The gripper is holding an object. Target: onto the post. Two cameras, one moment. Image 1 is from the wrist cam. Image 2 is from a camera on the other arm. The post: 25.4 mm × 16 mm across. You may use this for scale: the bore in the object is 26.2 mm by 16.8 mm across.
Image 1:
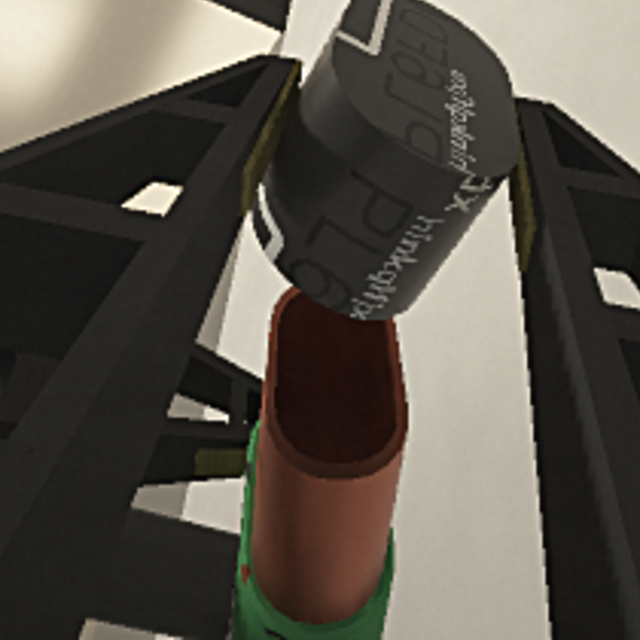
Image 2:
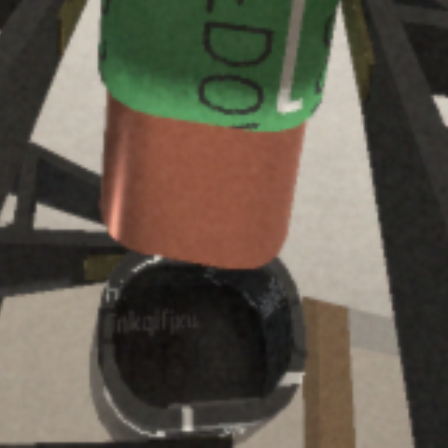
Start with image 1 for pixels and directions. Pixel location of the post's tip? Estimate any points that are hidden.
(335, 362)
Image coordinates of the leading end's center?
(347, 194)
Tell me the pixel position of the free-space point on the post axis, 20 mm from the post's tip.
(354, 223)
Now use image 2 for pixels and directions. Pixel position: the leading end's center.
(204, 322)
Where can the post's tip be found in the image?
(194, 200)
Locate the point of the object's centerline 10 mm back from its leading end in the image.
(193, 340)
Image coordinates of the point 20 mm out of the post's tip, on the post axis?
(182, 308)
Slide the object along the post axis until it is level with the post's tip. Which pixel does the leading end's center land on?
(218, 209)
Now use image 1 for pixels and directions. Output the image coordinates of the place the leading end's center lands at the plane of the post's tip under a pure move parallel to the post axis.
(328, 337)
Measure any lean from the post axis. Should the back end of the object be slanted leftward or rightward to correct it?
It should be slanted leftward.
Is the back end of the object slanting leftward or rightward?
It slants rightward.
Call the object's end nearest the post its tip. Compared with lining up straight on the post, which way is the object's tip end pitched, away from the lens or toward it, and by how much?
Away from the lens, 3°
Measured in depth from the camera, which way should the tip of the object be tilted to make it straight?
Toward the camera
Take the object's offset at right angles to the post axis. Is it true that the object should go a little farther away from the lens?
No
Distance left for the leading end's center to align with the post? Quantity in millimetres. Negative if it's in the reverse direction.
-1
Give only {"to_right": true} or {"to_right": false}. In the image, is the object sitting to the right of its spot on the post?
{"to_right": false}
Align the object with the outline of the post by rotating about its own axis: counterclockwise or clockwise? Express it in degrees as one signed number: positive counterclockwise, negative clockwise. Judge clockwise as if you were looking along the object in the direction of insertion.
13
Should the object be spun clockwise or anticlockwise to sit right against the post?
anticlockwise
